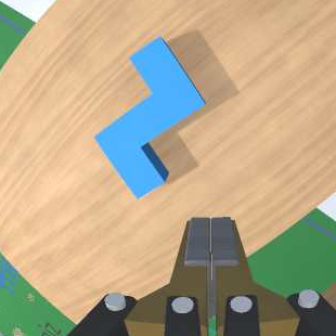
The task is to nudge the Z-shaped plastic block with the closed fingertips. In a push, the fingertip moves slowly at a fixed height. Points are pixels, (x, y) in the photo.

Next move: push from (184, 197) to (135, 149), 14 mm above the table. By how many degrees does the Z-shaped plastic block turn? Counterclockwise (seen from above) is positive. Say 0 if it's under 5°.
-26
